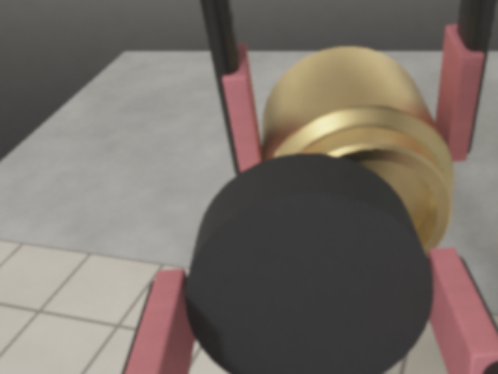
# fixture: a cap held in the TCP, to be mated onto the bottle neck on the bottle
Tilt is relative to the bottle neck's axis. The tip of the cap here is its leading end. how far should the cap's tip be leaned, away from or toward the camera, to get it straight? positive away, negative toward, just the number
-9°

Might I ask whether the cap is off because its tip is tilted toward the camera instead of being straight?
No

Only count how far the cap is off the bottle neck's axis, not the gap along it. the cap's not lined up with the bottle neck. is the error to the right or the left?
to the left

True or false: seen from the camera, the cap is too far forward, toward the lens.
True
